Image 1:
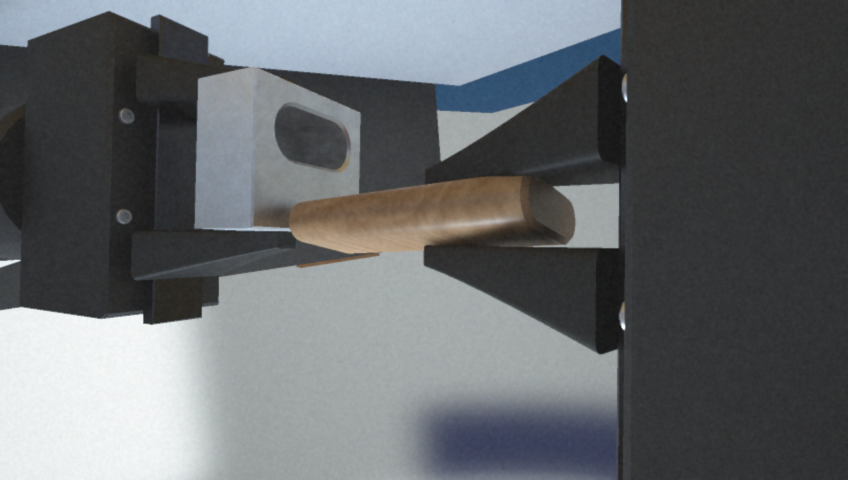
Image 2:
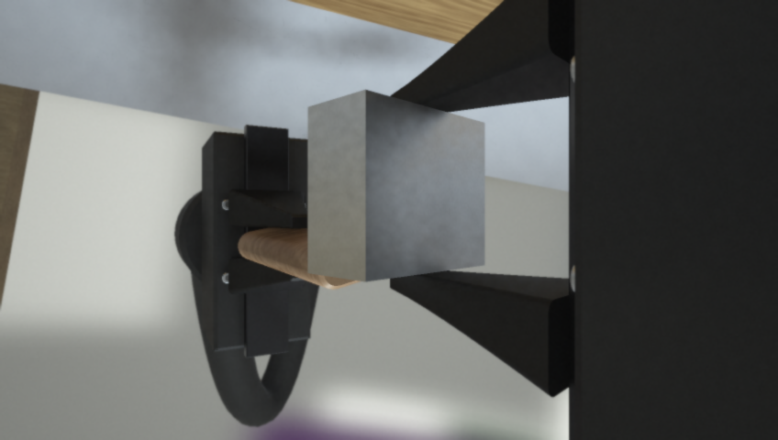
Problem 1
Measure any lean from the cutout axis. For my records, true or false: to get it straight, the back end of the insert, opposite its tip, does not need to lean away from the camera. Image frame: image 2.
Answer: True
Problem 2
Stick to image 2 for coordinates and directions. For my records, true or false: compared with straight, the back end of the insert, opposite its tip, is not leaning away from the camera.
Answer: False
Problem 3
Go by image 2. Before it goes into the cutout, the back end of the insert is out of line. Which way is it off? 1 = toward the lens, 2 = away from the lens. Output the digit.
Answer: 2
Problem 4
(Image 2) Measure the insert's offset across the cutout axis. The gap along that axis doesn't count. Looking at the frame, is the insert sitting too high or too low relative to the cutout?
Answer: Too low
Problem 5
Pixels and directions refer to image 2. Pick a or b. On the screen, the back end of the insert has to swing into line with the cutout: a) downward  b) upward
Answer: a
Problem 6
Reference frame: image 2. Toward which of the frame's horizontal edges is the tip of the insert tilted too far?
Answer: Toward the bottom edge
